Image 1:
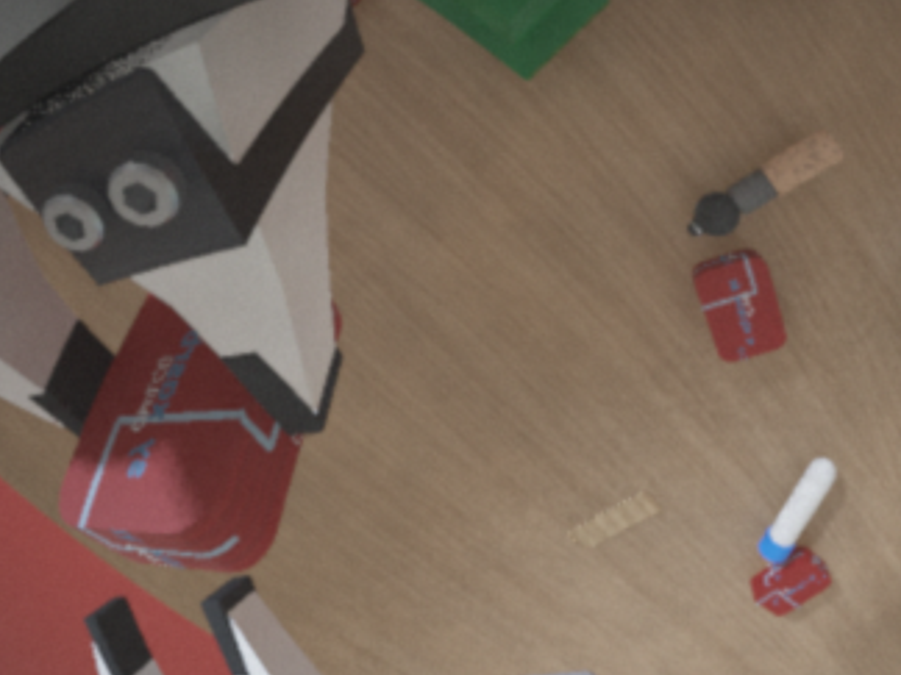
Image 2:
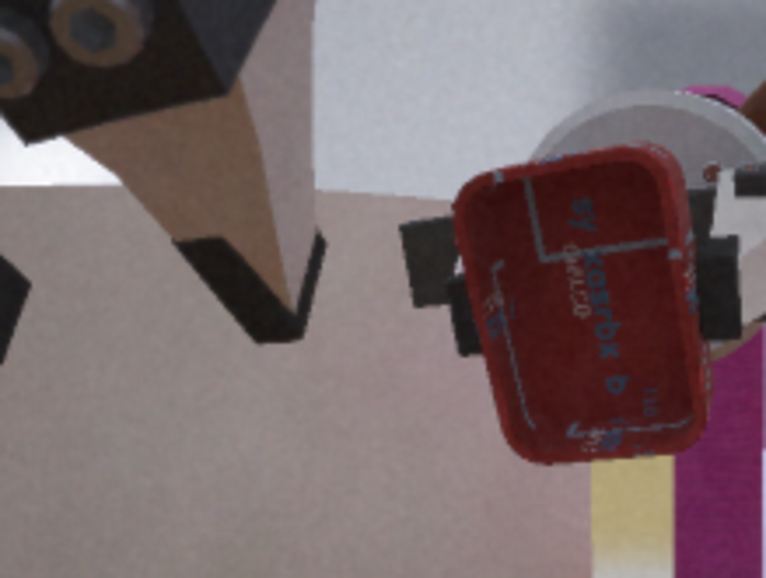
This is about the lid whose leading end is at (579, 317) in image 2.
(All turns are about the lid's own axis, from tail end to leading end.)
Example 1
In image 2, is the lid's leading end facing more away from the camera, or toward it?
Toward
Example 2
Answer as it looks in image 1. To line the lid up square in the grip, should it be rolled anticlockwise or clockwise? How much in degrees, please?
Anticlockwise, 3°
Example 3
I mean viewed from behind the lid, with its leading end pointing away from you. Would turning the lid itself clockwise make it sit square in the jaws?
No
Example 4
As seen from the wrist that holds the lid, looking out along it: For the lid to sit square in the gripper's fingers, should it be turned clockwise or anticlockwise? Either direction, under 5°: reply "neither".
neither
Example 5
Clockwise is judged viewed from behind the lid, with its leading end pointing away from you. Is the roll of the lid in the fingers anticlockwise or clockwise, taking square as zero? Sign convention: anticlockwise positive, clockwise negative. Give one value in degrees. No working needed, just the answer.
-3
